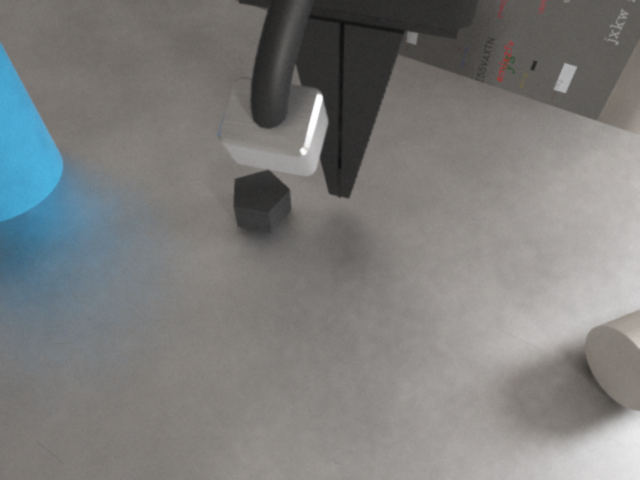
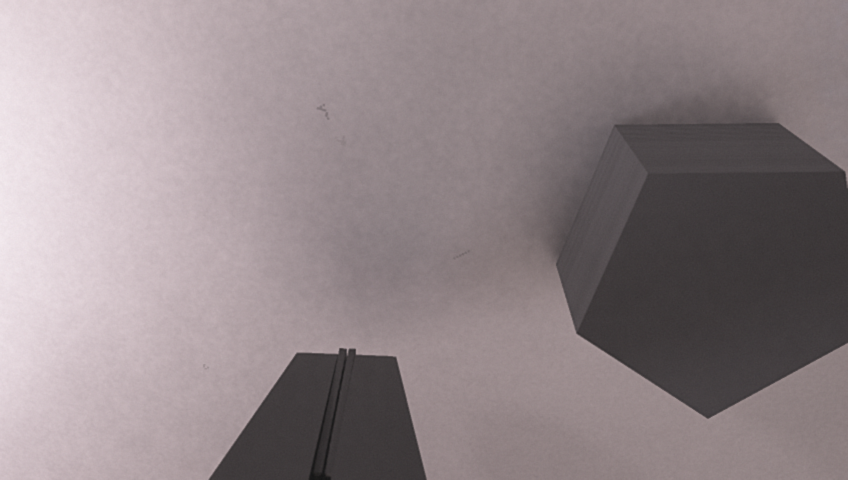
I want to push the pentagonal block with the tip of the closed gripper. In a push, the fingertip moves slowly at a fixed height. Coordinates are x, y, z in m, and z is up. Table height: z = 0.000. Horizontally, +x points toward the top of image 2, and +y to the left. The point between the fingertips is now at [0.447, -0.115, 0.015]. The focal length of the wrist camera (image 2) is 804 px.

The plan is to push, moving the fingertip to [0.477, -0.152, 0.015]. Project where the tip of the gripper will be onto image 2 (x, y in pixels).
[646, 179]

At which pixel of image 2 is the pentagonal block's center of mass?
[703, 256]

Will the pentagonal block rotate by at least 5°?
Yes.

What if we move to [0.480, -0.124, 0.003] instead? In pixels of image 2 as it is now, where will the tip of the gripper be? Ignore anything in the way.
[416, 124]

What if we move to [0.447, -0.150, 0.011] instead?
[602, 367]

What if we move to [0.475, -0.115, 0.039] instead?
[310, 278]

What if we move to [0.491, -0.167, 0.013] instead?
[786, 61]
